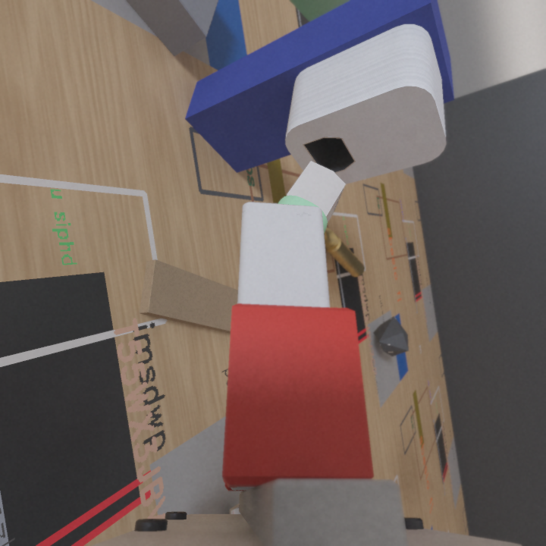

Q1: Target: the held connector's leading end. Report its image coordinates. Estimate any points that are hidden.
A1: (322, 188)
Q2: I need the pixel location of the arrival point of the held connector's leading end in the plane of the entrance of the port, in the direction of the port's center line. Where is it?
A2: (327, 142)
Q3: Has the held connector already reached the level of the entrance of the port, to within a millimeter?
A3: No
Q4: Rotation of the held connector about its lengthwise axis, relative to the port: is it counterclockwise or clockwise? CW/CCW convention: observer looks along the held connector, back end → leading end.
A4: Clockwise
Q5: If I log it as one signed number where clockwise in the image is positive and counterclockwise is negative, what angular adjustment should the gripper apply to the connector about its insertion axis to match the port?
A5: -37.7°
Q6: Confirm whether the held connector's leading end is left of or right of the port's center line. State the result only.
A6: Left
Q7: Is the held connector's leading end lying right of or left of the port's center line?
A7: Left
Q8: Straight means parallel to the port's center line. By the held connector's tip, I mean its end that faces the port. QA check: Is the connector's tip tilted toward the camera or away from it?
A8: The tip is tilted 10.7° away from the camera.
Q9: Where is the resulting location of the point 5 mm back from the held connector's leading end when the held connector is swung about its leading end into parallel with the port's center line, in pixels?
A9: (321, 201)
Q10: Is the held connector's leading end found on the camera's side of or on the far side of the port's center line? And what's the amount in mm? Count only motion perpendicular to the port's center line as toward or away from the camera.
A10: 6 mm to the camera's side
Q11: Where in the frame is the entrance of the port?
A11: (331, 155)
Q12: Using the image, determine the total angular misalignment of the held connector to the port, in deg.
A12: 21.7
